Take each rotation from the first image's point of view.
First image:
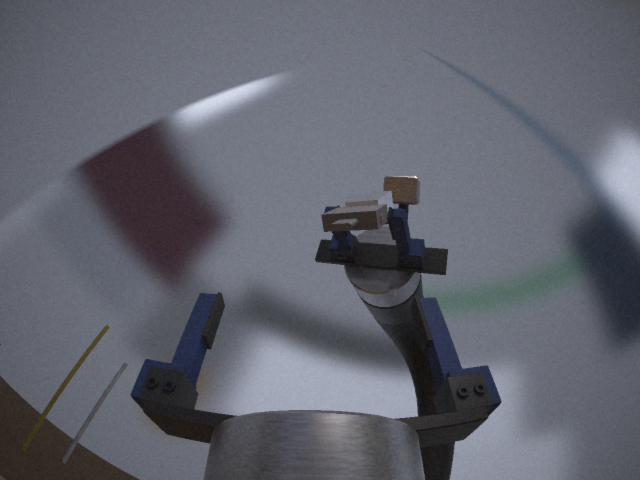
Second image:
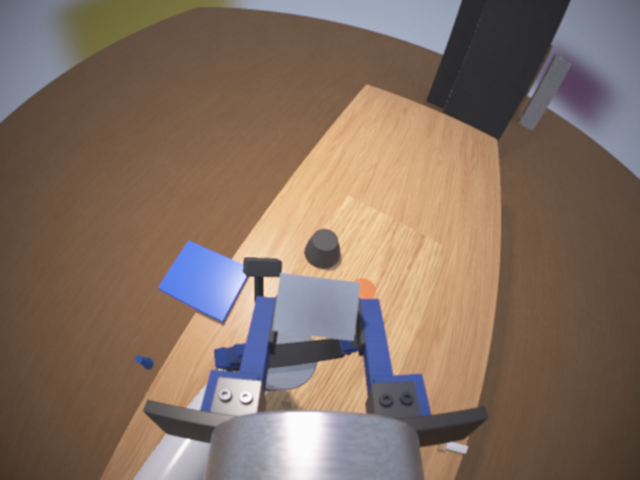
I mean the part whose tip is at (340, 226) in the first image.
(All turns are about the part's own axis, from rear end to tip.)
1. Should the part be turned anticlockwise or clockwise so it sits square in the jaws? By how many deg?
clockwise, 6 deg
